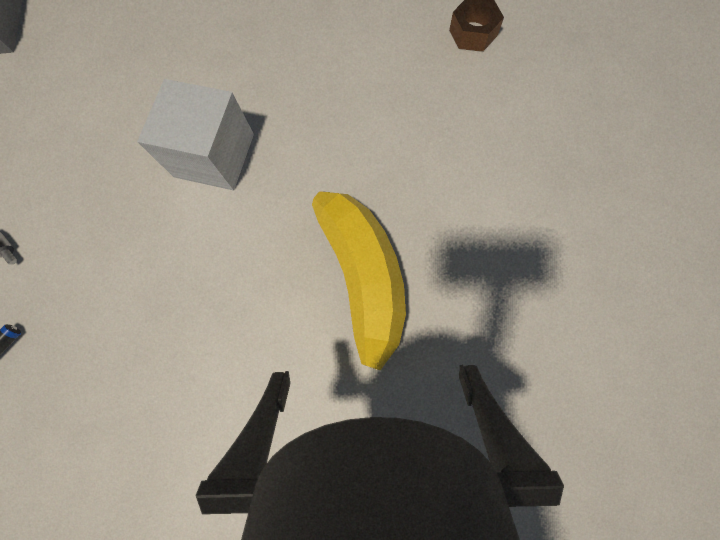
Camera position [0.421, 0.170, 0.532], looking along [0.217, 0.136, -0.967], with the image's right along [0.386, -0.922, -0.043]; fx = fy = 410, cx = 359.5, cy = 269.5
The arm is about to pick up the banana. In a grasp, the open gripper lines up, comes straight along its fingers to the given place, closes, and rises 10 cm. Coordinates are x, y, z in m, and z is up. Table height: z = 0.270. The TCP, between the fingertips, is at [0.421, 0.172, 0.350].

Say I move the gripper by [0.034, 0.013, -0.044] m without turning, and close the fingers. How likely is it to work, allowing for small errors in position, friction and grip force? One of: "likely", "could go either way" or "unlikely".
unlikely

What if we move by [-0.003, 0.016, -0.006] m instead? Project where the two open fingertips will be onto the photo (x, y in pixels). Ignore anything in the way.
[257, 369] and [419, 363]

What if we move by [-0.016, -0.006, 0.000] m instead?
[285, 418] and [459, 412]

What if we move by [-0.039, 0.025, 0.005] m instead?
[192, 443] and [370, 438]

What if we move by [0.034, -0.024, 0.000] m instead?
[370, 324] and [536, 317]

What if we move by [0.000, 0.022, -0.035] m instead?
[265, 359] and [405, 354]

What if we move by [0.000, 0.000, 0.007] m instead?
[286, 376] and [462, 370]

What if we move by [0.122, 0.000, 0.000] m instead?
[393, 143] and [541, 135]
